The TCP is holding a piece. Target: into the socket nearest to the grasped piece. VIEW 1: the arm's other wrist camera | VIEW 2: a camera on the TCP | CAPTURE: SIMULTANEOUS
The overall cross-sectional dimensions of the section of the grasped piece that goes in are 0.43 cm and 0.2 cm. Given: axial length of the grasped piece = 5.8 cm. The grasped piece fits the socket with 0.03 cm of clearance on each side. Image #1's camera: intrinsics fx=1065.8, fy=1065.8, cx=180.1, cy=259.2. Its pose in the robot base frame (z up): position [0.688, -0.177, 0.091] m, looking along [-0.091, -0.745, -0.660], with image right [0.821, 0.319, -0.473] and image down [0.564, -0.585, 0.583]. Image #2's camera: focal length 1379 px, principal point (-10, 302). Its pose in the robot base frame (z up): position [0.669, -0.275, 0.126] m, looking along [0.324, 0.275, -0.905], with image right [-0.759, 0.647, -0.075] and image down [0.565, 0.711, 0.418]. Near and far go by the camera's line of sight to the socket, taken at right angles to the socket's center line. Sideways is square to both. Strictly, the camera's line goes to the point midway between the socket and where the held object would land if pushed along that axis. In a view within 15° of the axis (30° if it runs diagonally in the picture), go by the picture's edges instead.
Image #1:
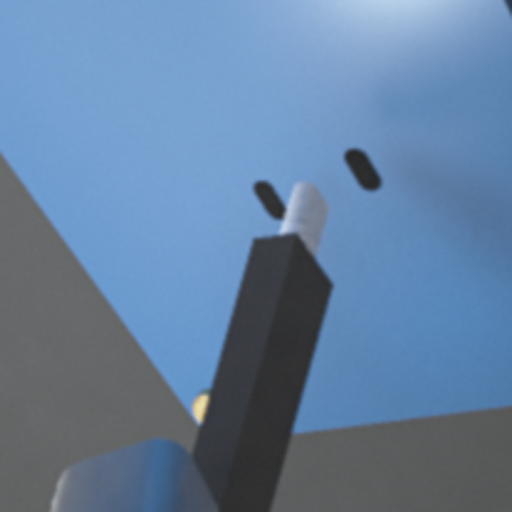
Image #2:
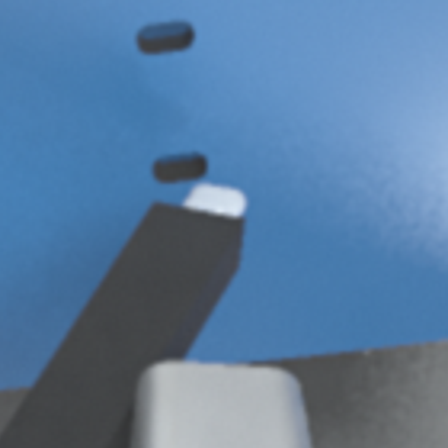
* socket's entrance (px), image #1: (363, 170)
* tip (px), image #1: (312, 197)
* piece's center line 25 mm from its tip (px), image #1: (239, 455)
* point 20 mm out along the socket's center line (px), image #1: (273, 301)
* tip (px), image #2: (218, 198)
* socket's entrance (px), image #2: (180, 168)
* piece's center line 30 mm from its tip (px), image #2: (103, 381)
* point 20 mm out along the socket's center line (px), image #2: (193, 259)
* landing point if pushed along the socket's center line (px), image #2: (211, 163)
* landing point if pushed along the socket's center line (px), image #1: (348, 146)

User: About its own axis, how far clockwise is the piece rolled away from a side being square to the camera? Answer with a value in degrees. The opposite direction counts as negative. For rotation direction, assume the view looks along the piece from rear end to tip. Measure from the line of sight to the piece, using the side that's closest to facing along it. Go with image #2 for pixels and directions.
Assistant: -24

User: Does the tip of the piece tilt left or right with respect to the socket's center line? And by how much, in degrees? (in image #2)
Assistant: right, 18 degrees

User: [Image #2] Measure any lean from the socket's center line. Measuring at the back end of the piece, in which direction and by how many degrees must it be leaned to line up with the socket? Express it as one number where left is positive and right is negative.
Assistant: -18°

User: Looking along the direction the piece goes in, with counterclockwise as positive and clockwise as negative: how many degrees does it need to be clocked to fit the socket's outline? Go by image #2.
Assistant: 12°
